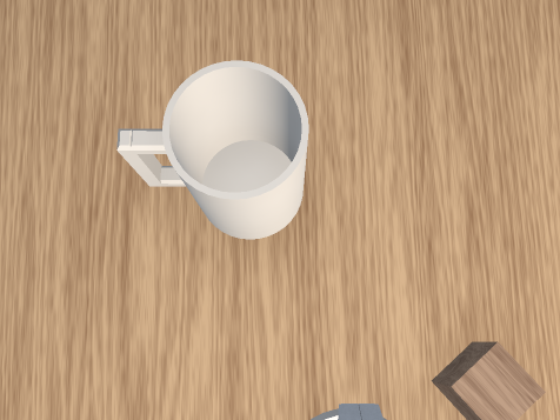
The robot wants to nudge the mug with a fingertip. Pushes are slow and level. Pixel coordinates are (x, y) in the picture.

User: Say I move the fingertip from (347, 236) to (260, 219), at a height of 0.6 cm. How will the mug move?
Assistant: It slides, and turns clockwise by about 15° (seen from above).
